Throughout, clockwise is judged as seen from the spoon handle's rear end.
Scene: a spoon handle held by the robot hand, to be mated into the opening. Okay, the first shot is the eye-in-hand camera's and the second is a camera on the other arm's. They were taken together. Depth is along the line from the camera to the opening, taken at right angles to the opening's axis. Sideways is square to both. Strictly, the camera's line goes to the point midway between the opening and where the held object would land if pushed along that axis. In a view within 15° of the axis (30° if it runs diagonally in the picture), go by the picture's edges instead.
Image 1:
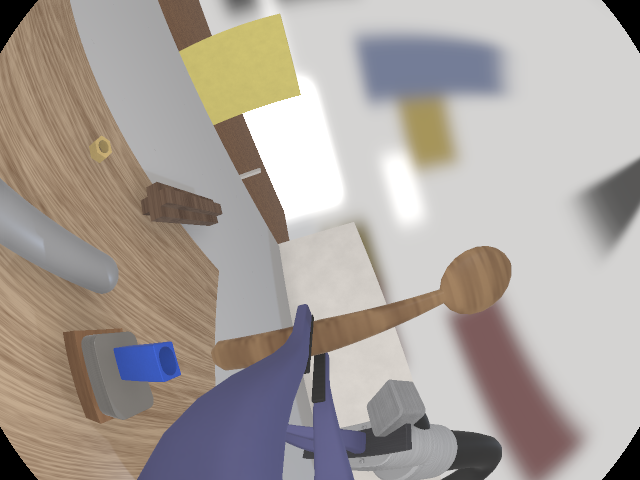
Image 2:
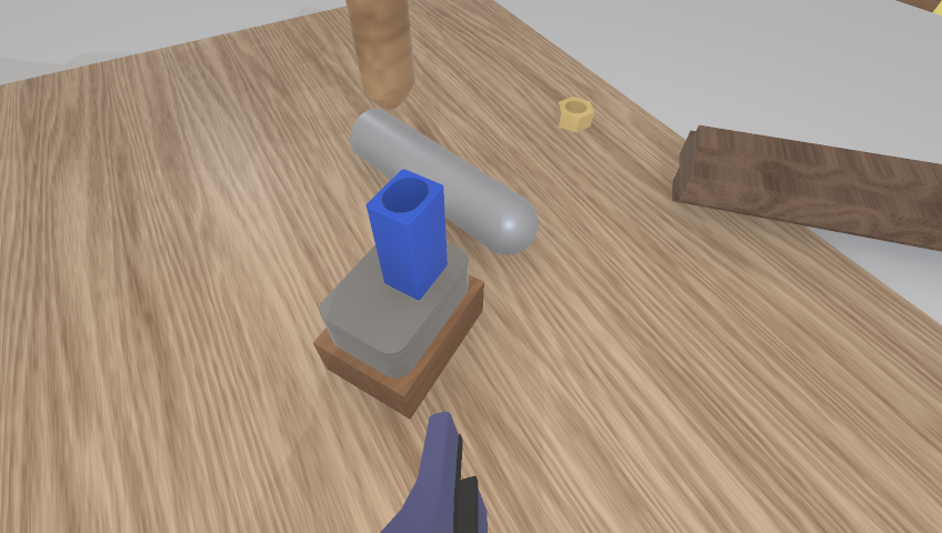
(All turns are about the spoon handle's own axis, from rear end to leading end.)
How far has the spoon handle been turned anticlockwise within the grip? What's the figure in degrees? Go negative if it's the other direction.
-26.2

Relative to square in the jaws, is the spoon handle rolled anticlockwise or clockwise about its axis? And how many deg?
26.2° clockwise
